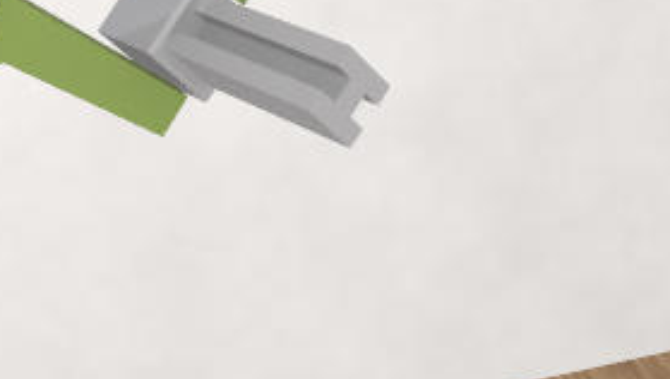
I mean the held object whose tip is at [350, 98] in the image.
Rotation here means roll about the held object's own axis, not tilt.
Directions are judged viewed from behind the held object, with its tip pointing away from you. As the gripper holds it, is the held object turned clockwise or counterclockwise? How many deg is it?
8° counterclockwise

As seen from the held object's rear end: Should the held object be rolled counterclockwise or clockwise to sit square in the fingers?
clockwise

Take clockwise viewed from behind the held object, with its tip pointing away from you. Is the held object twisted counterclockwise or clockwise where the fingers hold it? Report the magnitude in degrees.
8° counterclockwise

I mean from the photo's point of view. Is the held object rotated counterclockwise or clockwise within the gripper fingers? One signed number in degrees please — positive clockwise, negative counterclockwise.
8
